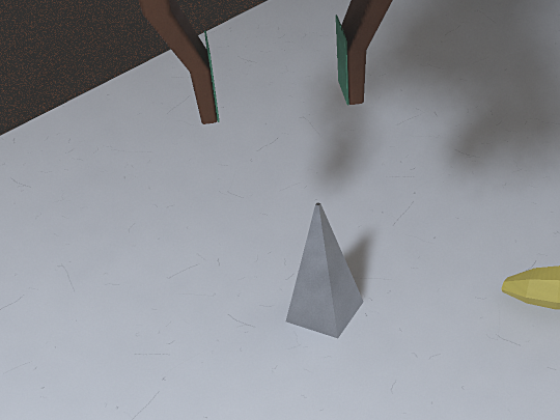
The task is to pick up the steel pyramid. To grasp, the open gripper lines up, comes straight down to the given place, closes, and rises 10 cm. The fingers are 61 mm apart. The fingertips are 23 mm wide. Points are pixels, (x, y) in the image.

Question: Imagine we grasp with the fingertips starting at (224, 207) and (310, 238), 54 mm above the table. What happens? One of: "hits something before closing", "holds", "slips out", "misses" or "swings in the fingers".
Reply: hits something before closing
